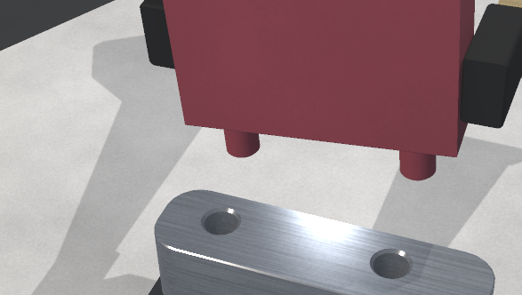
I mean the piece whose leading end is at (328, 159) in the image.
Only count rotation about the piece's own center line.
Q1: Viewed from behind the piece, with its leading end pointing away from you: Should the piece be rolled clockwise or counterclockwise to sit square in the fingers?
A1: clockwise

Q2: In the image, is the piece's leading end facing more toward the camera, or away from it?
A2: away

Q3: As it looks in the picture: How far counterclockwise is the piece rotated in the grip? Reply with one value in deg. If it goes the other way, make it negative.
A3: 3

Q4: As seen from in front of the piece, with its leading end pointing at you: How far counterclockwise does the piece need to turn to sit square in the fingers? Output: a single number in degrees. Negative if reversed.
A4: 3

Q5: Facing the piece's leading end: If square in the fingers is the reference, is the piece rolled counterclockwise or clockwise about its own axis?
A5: clockwise
